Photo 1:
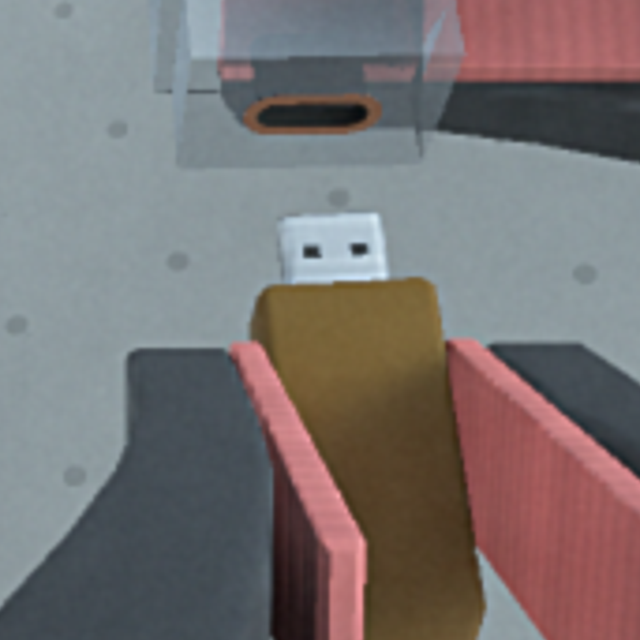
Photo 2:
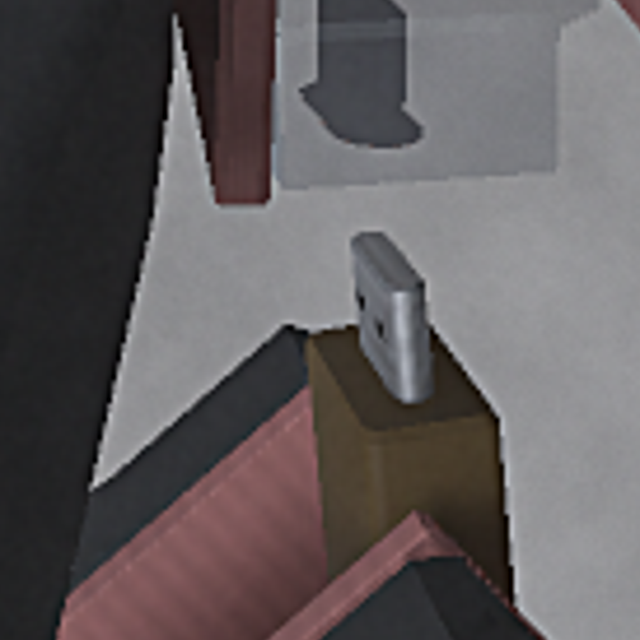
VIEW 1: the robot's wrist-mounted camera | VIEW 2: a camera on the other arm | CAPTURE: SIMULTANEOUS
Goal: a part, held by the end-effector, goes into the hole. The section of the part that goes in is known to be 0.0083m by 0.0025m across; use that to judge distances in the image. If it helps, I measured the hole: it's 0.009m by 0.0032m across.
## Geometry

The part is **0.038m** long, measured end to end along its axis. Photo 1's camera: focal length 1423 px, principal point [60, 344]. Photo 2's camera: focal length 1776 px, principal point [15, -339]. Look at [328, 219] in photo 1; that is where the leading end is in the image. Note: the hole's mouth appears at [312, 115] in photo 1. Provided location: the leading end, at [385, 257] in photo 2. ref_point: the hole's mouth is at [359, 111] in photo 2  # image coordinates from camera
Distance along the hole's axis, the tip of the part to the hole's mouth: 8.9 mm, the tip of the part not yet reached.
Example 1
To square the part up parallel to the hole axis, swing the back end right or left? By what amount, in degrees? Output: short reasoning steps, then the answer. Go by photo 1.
Leading end at [328, 219]
30 mm back along its center line: [377, 599]
If it were straight, that would be at [373, 590]
The difference has a component of 2.5 px right
At about 14.62 px/mm, that's 2.5 / 14.62 = 0.2 mm
Its back end leans asin(0.2 / 30) = 0° that way
Answer: 0°
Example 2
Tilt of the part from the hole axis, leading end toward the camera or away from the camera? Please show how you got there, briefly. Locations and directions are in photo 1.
If it were straight, the part would be seen about 59° from end-on
It's seen about 64° from end-on
Its back end leans 64 - 59 = 5° away from the camera, so its leading end points toward the camera
Answer: Toward
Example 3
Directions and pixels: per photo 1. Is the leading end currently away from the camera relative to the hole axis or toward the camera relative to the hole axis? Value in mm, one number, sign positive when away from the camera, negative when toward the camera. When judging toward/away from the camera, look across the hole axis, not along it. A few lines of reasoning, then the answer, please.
Photo 1: leading end at [328, 219], hole at [312, 115]
Photo 2: leading end at [385, 257], hole at [359, 111]
Let g be the gap along the axis, d the offset away from photo 1's camera, and s the offset to the right in photo 1
s ≈ 0.2 mm
In photo 1 it looks 8.2 mm out along the axis: 0.82 g + 0.57 d = 8.2
In photo 2 it looks 1.6 mm across the axis (right is positive): 1.0 d + 0.09 s = 1.6
Solving: g = 8.9 mm, d = 1.6 mm
Answer: 1.6
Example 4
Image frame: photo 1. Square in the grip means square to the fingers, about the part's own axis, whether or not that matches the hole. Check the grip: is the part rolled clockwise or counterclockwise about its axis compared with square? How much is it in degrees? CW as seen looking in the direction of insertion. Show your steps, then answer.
Across its leading end, its midline runs from [275, 221] to [380, 216]
Square in the fingers, that would run from [275, 221] to [380, 216]
So it's rolled about 0°
Answer: 0°
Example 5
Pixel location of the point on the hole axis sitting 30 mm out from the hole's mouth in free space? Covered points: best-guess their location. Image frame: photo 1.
[355, 462]
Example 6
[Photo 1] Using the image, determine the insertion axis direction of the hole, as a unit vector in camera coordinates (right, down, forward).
[-0.02, -0.89, 0.45]
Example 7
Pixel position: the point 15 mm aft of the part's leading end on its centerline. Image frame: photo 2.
[408, 496]
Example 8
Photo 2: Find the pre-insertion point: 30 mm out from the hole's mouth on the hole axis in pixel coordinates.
[356, 587]
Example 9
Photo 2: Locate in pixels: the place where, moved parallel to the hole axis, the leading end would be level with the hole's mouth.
[387, 113]
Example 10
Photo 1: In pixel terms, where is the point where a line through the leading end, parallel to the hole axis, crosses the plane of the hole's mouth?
[316, 125]
